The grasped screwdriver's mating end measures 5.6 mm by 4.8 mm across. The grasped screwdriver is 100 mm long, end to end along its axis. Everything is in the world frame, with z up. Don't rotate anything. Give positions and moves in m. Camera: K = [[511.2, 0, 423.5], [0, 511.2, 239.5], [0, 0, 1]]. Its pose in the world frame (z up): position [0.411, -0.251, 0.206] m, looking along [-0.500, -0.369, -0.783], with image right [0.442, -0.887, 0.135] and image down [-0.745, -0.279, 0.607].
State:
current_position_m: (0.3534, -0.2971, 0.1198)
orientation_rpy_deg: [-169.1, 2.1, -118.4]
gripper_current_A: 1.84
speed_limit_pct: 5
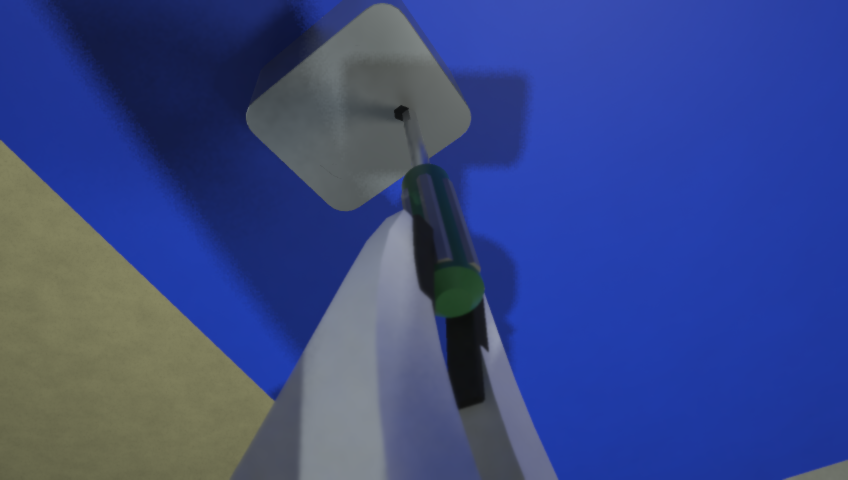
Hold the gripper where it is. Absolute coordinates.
(0.3534, -0.2971, 0.1198)
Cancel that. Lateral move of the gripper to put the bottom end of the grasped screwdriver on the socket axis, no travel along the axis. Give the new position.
(0.3533, -0.2944, 0.1198)
